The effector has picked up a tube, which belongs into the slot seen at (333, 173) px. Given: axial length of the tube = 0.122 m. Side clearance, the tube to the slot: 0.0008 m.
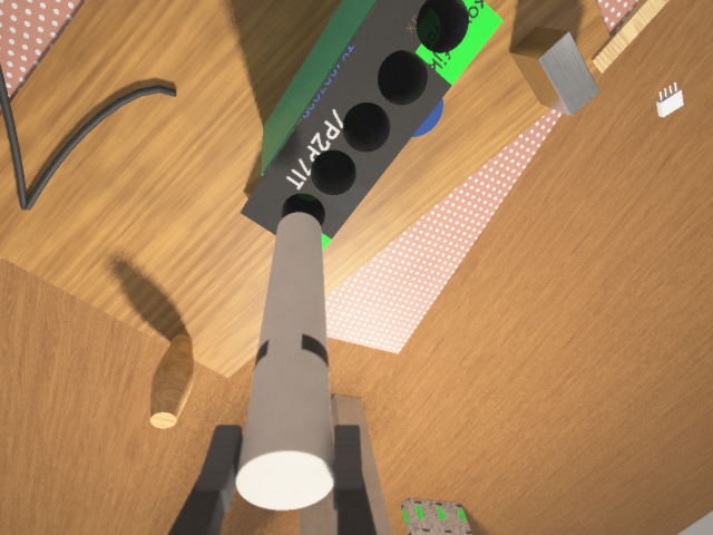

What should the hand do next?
Tilt the tube's back end 4° to the left and 3° nearer to the camera, pivoting on its tip. Shift the tube 11.5 mm to the right and 24.6 mm nearer to the camera. Then push it straight in.
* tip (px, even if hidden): [299, 232]
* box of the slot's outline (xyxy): [310, 149, 356, 195]
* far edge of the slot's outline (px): [329, 194]
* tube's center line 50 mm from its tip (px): [296, 292]
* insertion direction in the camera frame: [-0.04, -0.46, 0.89]
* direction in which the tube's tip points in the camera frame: [-0.09, -0.51, 0.86]
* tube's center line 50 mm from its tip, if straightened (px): [287, 285]
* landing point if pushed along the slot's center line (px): [302, 216]
